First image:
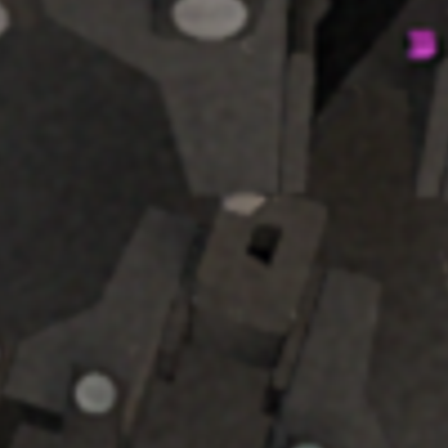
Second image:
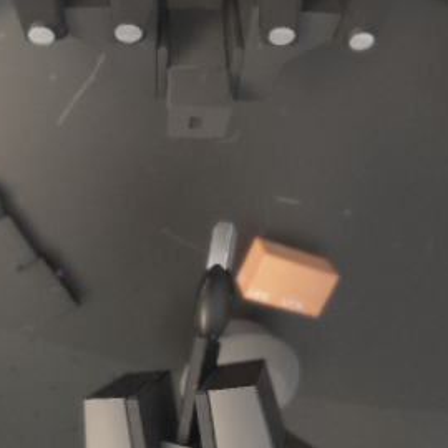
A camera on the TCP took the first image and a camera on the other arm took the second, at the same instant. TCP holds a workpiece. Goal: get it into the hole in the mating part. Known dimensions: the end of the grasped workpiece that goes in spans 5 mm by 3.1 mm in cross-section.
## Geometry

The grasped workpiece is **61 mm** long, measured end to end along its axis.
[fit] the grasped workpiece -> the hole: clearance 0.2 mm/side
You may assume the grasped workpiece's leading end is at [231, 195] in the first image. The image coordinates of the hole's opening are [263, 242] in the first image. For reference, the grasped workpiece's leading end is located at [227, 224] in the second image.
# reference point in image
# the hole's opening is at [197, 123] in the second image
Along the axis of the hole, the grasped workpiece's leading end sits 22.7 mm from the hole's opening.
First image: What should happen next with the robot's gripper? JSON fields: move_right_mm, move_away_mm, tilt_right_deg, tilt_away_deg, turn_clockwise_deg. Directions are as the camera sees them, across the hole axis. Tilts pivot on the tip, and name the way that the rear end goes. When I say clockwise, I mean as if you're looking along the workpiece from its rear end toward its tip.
{"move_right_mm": 4.6, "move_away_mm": 5.5, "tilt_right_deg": -11, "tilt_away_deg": 1, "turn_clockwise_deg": 24}
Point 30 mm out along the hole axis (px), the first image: [295, 126]
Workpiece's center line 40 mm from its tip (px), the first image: [373, 13]
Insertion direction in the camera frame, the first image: [-0.11, 0.24, 0.96]
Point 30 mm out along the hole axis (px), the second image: [202, 271]
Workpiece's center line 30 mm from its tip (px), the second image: [197, 395]
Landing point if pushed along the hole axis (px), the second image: [221, 109]
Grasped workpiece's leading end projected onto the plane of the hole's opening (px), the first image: [214, 275]
